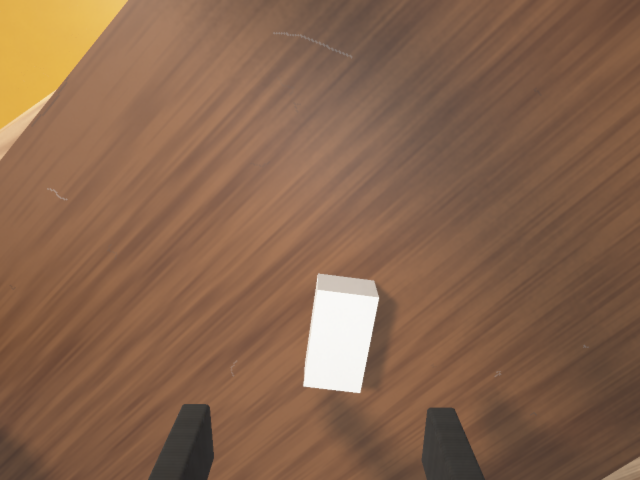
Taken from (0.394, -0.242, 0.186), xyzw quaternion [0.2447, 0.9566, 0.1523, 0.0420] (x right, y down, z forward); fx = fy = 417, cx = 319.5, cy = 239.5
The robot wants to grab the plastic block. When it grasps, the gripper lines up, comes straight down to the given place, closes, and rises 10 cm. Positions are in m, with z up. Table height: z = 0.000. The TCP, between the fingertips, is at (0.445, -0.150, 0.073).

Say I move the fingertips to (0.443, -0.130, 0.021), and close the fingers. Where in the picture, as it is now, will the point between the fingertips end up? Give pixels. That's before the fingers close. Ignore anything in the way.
(345, 377)

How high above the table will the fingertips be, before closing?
0.021 m

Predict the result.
The fingers miss it, and close on air.

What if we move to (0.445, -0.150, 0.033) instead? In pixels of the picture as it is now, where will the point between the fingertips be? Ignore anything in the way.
(319, 362)

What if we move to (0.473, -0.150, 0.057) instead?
(254, 430)

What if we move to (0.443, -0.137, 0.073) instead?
(343, 458)

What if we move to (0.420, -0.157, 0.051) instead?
(370, 349)

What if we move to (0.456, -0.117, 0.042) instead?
(334, 442)

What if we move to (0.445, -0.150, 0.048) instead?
(318, 385)
